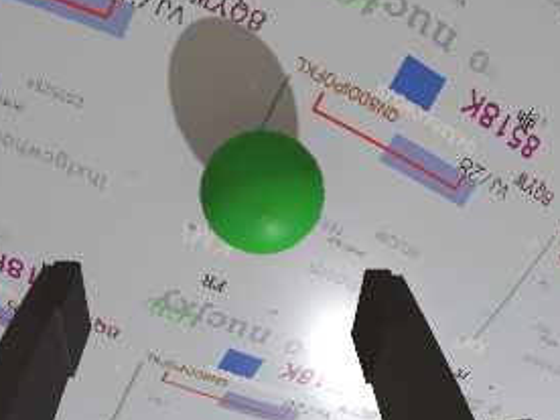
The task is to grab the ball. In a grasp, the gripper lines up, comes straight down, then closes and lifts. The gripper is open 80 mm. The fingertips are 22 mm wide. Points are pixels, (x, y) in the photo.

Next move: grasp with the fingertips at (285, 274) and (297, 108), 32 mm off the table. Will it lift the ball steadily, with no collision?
Yes
